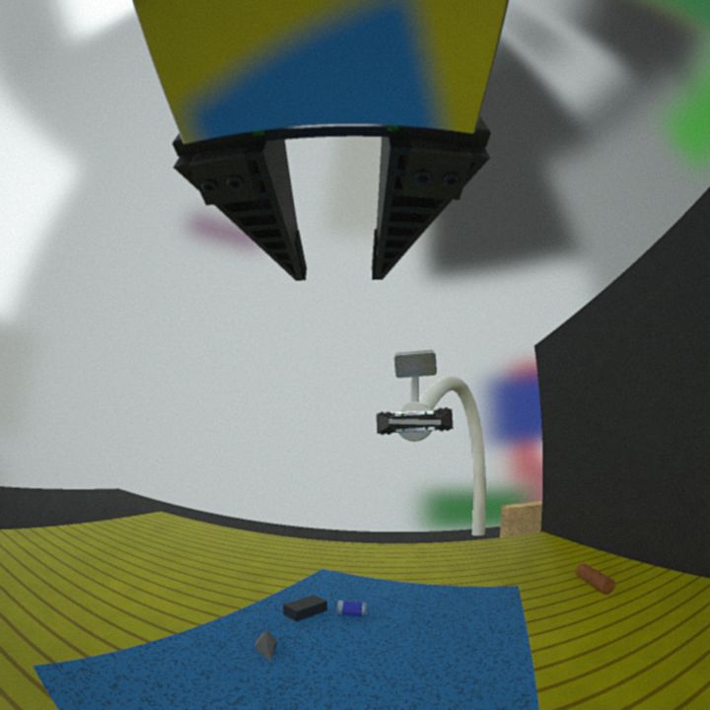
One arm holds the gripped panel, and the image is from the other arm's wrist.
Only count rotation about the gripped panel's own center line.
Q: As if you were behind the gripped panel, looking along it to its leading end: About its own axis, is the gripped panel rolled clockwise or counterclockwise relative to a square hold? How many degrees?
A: Counterclockwise, 5°
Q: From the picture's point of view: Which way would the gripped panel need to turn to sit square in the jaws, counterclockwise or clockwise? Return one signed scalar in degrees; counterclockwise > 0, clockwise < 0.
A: 5
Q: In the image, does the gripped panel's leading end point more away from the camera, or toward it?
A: Toward
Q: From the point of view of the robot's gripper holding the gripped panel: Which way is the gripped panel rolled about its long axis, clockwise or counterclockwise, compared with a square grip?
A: Counterclockwise
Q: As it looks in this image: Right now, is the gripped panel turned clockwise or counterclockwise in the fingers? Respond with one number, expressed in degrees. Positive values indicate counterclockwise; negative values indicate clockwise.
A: -5
